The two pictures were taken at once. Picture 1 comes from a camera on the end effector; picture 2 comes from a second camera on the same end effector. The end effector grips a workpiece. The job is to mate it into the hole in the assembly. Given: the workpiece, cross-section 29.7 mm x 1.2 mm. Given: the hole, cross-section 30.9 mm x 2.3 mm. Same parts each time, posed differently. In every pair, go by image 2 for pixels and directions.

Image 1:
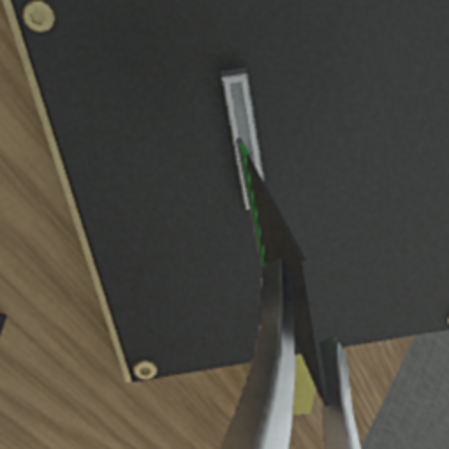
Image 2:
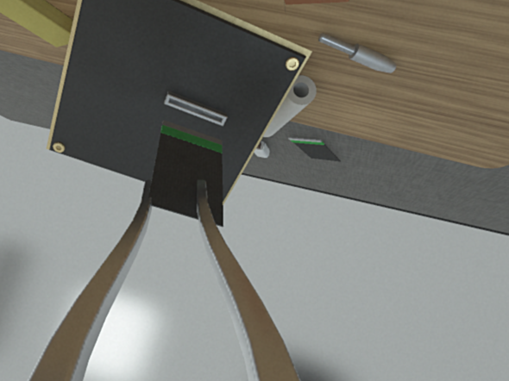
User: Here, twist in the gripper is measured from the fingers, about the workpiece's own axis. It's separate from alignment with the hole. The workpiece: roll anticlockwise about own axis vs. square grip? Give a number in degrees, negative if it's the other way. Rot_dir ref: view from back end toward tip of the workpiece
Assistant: -20
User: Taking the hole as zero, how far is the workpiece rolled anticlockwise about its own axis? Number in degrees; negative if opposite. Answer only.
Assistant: 1
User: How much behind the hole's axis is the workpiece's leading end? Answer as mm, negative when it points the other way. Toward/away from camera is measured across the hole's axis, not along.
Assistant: -1
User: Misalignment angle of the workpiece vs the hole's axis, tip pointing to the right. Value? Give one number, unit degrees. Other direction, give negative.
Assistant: 2
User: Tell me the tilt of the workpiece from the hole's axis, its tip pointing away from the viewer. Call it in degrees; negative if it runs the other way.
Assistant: -8
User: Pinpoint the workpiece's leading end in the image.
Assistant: (192, 131)
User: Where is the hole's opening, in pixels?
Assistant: (196, 110)
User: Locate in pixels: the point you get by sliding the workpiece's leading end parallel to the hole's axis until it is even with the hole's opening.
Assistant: (193, 108)

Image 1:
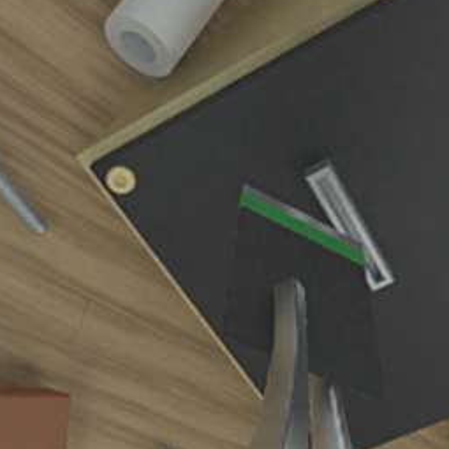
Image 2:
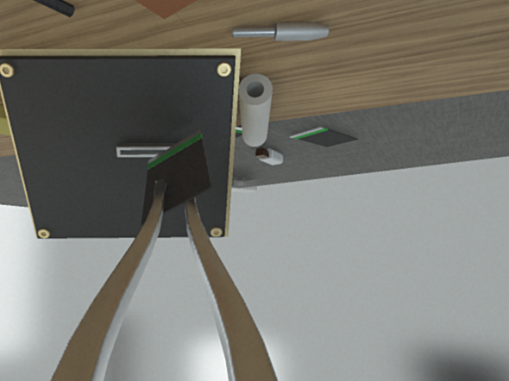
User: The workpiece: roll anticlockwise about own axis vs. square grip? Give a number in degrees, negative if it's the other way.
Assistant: 32
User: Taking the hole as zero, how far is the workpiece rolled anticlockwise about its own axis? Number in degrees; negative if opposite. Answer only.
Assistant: 32
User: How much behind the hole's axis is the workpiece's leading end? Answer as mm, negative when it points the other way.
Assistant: -8
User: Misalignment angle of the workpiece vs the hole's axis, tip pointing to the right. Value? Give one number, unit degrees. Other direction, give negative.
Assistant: -1
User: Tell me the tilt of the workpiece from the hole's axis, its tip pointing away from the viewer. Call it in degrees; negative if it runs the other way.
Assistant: 0
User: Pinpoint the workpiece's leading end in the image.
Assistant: (174, 146)
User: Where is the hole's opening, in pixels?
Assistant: (150, 152)
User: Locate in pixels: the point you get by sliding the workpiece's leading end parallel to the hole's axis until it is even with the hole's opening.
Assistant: (174, 140)
